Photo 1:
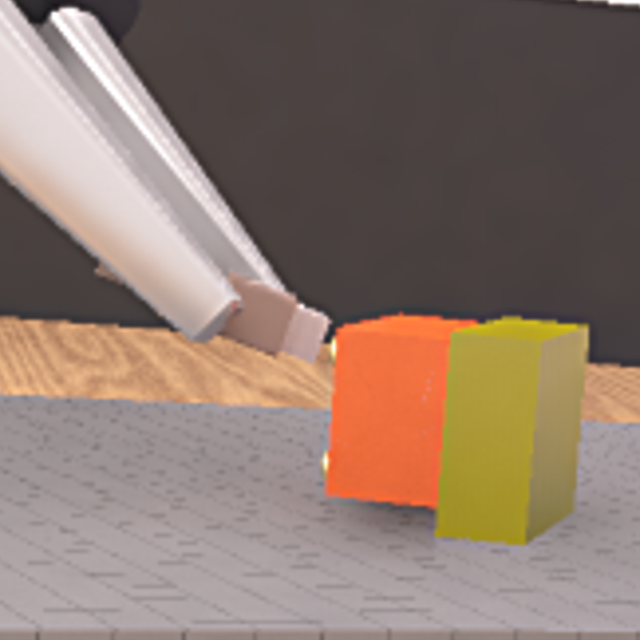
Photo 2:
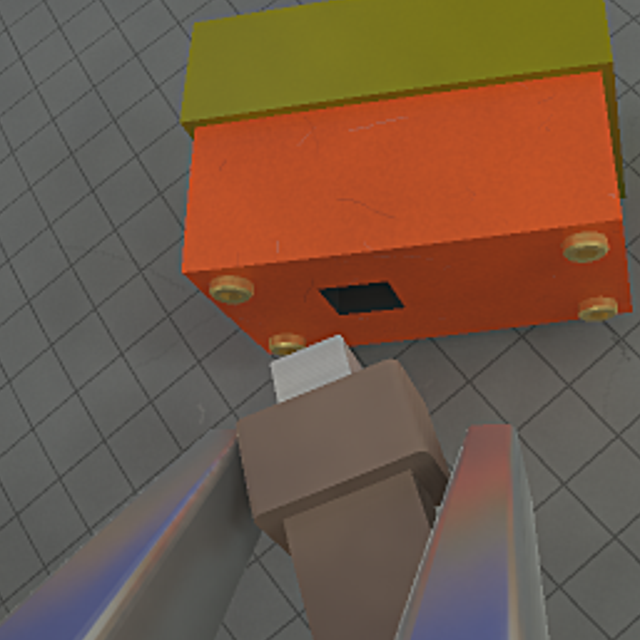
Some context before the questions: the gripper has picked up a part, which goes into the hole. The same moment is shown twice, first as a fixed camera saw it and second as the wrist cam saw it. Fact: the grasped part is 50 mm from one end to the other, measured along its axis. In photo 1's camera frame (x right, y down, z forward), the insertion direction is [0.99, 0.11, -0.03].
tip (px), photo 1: (320, 340)
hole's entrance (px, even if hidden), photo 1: (374, 390)
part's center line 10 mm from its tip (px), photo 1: (277, 323)
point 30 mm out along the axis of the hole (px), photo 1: (241, 376)
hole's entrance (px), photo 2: (362, 299)
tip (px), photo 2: (319, 368)
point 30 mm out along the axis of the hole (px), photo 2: (370, 496)
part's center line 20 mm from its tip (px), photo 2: (352, 489)
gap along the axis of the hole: 13.7 mm
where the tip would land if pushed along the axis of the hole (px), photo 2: (319, 276)
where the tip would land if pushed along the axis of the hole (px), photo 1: (381, 346)
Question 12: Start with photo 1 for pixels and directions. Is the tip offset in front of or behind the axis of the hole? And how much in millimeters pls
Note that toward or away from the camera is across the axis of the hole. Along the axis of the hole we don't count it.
2.9 mm behind
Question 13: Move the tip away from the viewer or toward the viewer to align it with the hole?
toward
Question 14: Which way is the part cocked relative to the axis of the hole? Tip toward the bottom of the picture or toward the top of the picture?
down
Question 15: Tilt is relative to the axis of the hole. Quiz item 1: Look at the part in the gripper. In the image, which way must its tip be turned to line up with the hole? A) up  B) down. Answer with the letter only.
A
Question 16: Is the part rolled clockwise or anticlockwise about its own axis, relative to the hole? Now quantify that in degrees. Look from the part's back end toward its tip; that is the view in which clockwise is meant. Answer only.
3 deg anticlockwise
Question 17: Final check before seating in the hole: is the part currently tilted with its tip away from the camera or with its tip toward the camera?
It is tilted with its tip 18° away from the camera.
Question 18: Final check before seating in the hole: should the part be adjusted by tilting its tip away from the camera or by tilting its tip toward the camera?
It should be adjusted by tilting its tip 18° toward the camera.
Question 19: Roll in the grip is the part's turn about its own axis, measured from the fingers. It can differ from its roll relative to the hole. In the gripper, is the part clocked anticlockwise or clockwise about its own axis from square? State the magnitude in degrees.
3 deg anticlockwise
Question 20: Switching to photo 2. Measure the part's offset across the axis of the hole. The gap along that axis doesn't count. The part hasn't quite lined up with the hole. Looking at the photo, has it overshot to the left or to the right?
It has overshot to the left.
